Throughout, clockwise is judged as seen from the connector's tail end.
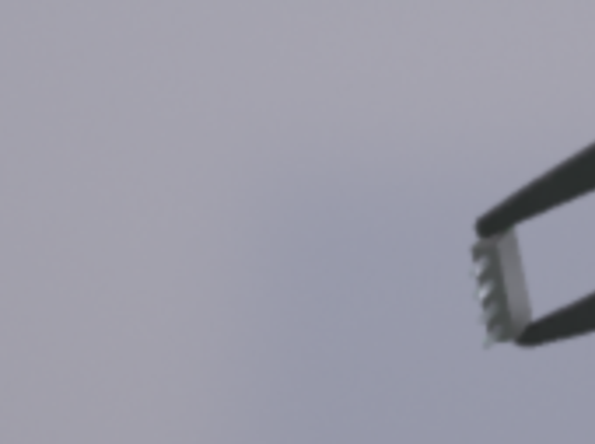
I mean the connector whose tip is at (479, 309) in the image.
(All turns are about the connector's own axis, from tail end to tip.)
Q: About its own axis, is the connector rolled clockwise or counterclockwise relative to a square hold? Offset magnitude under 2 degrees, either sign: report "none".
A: counterclockwise

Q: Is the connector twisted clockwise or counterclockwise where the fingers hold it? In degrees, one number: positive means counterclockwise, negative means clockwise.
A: 8
